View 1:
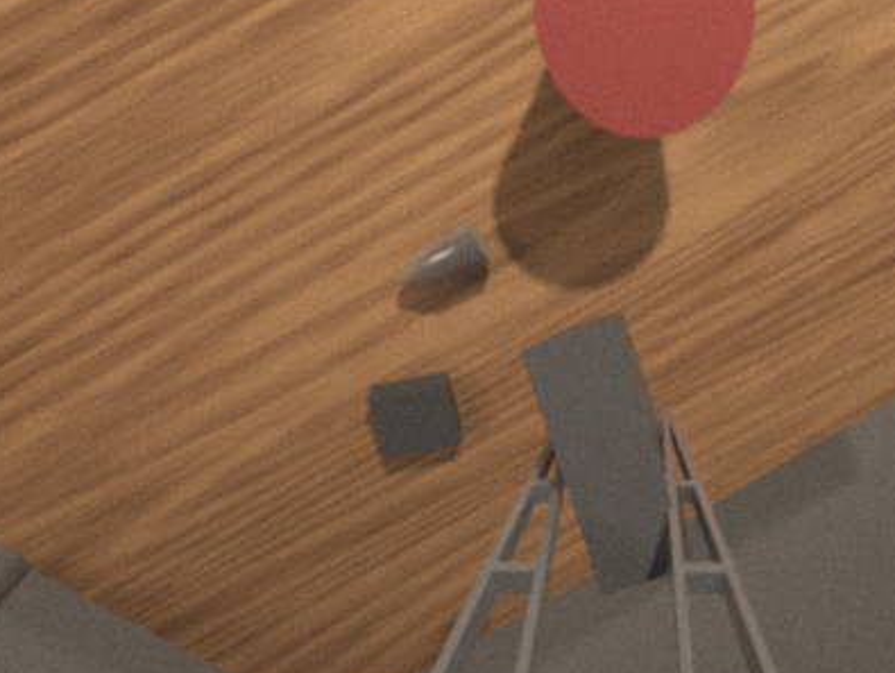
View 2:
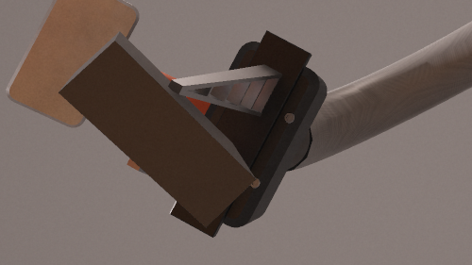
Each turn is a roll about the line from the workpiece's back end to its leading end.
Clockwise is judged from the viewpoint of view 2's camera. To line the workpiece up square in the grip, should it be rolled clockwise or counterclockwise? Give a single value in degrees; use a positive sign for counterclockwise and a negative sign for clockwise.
19
